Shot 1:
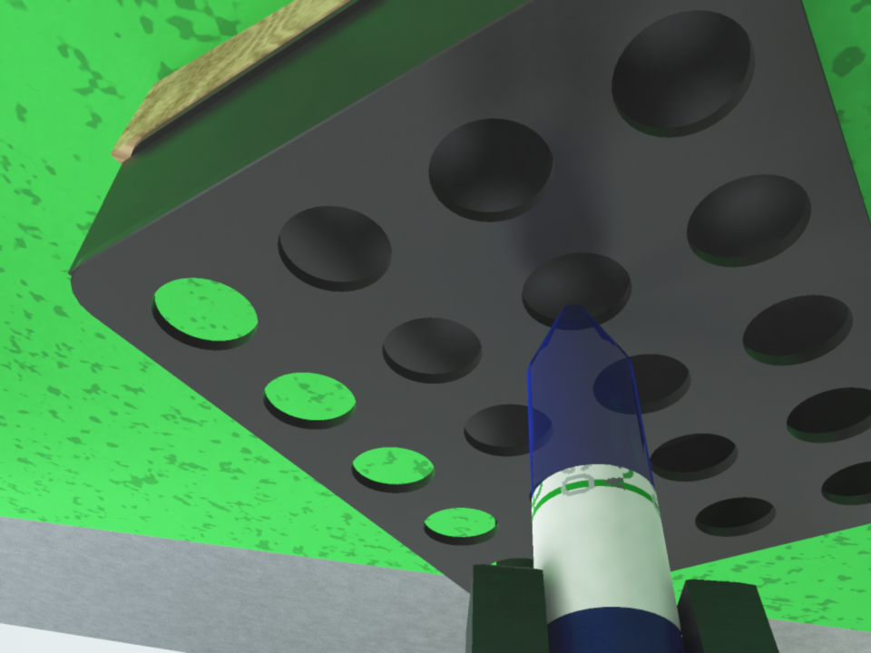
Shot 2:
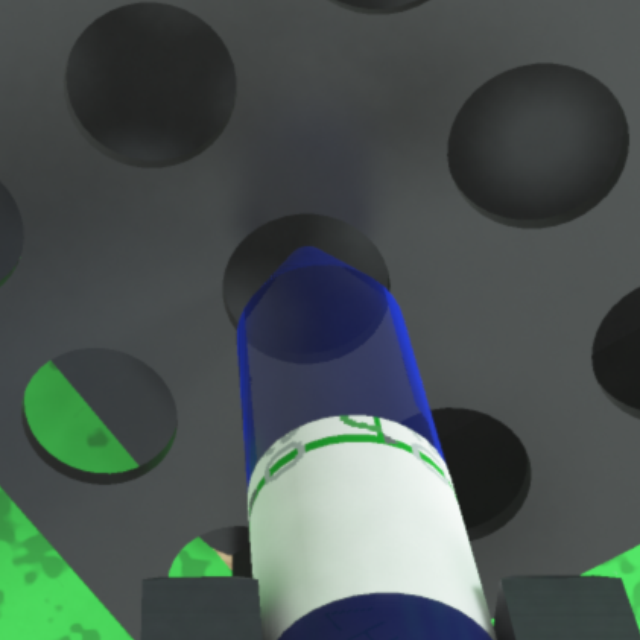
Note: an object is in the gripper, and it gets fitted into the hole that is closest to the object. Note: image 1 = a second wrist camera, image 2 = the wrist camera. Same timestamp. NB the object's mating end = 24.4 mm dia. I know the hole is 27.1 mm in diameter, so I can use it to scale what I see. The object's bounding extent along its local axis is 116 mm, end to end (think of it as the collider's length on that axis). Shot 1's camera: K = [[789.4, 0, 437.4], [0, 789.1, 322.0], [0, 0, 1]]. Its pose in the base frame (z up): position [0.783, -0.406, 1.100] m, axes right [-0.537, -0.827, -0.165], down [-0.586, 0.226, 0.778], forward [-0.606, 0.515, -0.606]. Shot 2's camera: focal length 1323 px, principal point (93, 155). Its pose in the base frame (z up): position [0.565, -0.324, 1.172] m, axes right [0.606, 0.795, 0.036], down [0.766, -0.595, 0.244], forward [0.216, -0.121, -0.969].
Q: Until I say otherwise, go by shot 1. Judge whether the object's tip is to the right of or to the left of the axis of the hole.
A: Left

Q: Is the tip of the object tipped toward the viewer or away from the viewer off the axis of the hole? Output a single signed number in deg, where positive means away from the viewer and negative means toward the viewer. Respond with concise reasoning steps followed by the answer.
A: If it were straight, the object would be seen about 47° from end-on
It's seen about 41° from end-on
Its back end leans 47 - 41 = 6° toward the viewer, so its tip points away from the viewer
Answer: 6

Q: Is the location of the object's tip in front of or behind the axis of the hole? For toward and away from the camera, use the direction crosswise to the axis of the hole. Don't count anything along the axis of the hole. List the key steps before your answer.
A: Shot 1: tip at (572, 313), hole at (576, 293)
Shot 2: tip at (307, 262), hole at (305, 290)
Let g be the gap along the axis, d the offset away from shot 1's camera, and s the offset to the right in shot 1
s ≈ -1.6 mm
In shot 1 it looks 4.9 mm out along the axis: 0.71 g + 0.71 d = 4.9
In shot 2 it looks -4.4 mm out along the axis: 0.44 g - 0.89 d + 0.14 s = -4.4
Solving: g = 1.5 mm, d = 5.4 mm
Answer: Behind
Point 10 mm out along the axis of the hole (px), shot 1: (580, 322)
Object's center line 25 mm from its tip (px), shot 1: (580, 384)
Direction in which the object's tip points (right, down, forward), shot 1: [0.06, -0.66, 0.75]
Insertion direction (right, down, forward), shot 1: [0.02, -0.73, 0.69]
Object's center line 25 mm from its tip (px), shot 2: (322, 349)
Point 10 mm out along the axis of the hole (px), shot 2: (308, 318)
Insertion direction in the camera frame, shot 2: [0.10, -0.34, 0.93]
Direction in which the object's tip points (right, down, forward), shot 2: [0.06, -0.42, 0.90]
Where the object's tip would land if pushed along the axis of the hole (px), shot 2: (306, 259)
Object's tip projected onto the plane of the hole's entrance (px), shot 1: (572, 309)

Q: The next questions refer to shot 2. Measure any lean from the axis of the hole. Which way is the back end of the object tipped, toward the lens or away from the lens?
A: Away from the lens

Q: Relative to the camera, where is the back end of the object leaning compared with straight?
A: Away from the camera

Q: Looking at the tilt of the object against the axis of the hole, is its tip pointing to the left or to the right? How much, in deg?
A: Left, 2°

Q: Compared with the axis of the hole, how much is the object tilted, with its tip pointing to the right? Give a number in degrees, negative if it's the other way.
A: -2
